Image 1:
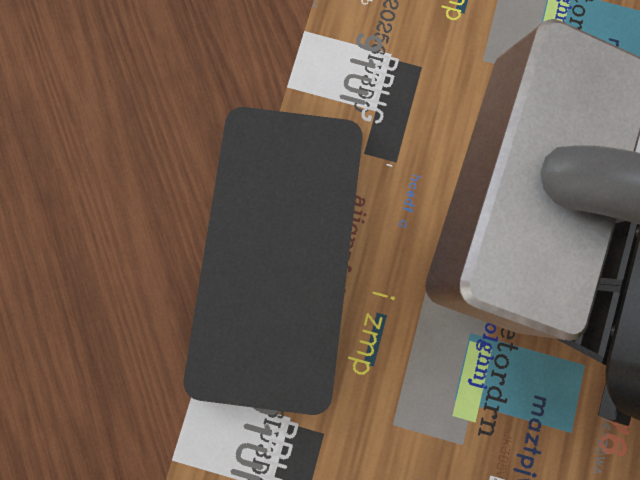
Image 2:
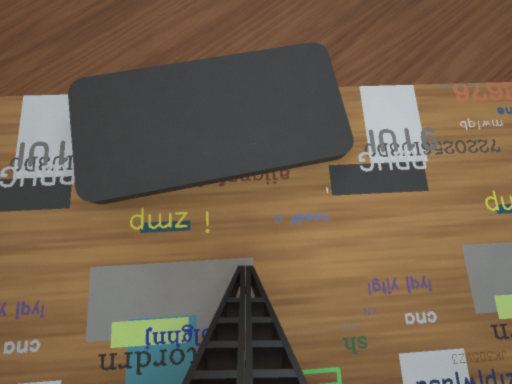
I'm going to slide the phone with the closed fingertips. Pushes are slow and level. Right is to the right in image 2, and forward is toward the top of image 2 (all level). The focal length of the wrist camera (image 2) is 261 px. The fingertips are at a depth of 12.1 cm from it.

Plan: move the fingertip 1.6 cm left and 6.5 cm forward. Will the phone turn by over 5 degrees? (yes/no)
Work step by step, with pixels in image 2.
The push goes from (245, 272) to (215, 139).
In image 2, it goes mostly up.
The center of mass is at (212, 119).
The push's line passes through the center of mass.
Pushing up, through the center of mass, slides it with almost no turn.
Answer: no

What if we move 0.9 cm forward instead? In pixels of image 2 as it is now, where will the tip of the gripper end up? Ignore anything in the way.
(245, 252)
